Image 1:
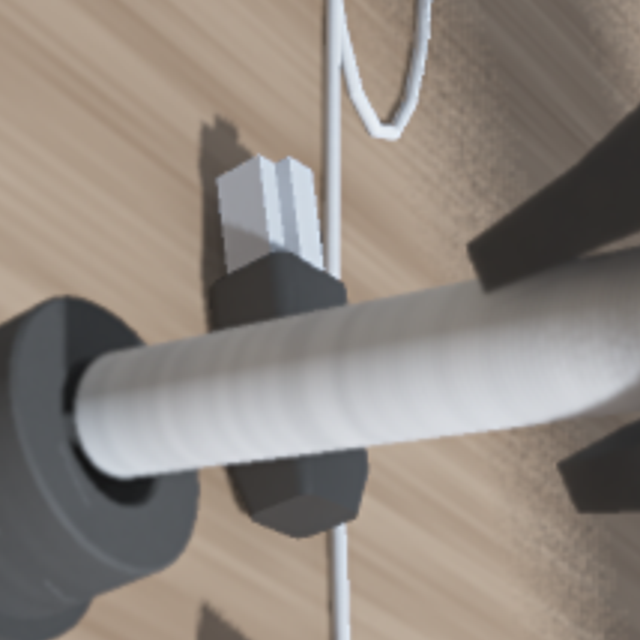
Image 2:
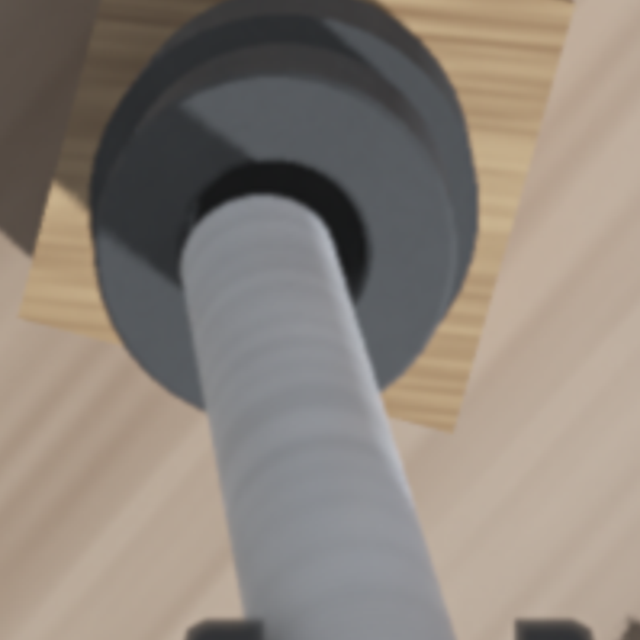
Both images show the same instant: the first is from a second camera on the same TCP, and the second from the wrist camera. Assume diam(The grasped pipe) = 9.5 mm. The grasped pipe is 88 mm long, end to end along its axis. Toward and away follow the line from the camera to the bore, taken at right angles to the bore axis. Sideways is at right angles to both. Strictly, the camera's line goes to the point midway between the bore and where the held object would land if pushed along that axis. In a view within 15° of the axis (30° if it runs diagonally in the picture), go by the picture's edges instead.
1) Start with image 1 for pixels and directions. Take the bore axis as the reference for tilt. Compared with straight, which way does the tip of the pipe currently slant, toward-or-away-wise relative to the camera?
Away from the camera
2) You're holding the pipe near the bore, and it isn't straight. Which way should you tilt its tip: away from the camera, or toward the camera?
toward
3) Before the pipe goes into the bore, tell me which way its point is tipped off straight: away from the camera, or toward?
Away
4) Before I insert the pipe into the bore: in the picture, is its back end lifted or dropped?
Dropped
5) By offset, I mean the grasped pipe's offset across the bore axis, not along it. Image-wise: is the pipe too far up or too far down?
Too far up
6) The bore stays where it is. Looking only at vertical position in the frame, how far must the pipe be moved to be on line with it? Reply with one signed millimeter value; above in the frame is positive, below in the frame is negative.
-1 mm
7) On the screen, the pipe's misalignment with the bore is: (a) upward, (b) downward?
(a) upward
